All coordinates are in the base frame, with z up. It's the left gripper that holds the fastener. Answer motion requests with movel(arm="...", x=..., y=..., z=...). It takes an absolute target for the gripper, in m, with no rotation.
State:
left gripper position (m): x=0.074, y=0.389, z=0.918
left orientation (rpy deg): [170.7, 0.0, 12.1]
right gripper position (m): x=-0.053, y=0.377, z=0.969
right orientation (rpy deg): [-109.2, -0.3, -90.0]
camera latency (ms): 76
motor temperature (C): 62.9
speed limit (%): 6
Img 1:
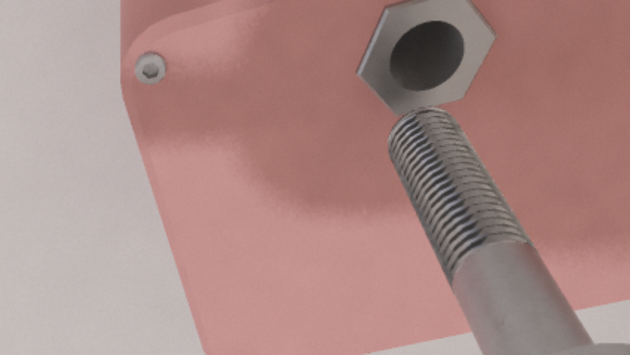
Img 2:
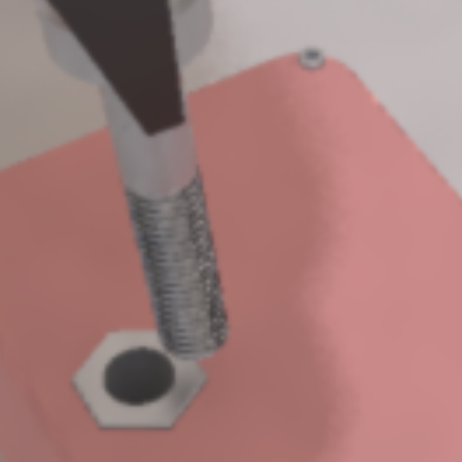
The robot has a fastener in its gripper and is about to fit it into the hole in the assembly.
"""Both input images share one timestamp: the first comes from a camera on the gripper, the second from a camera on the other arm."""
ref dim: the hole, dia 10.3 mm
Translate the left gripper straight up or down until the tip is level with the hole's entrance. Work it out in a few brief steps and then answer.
Now at x=0.074, y=0.389, z=0.918
Move by x=0.000, y=0.000, z=-0.008
x: 0.074 + 0.000 = 0.074
y: 0.389 + 0.000 = 0.389
z: 0.918 - 0.008 = 0.910
Answer: movel(arm="left", x=0.074, y=0.389, z=0.910)
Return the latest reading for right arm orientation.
[-109.2, -0.3, -90.0]
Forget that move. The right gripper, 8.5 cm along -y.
movel(arm="right", x=-0.053, y=0.292, z=0.969)
